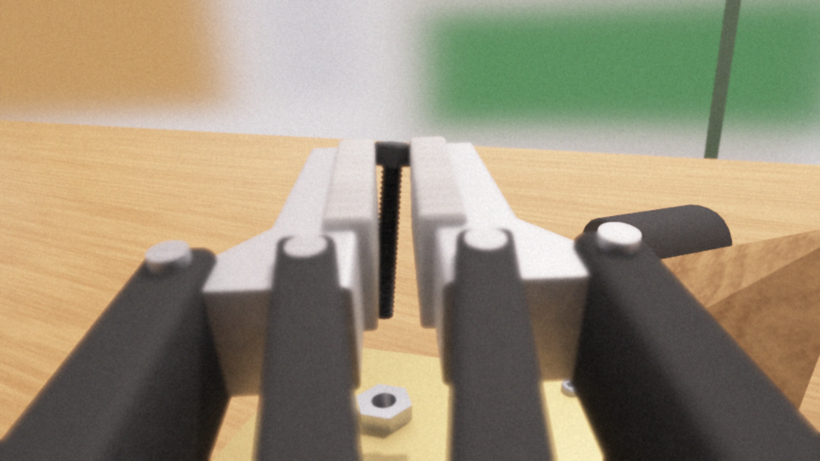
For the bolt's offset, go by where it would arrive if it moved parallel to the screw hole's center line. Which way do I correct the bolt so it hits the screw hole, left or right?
left

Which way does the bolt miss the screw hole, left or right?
right

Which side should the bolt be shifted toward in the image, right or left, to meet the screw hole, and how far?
Left, 1 mm

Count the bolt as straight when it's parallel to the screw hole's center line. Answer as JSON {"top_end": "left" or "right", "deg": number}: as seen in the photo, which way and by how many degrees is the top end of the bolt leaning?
{"top_end": "right", "deg": 6}

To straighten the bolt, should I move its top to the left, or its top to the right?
Top to the left

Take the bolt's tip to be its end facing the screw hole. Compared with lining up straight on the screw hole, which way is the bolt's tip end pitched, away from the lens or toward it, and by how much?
Toward the lens, 3°
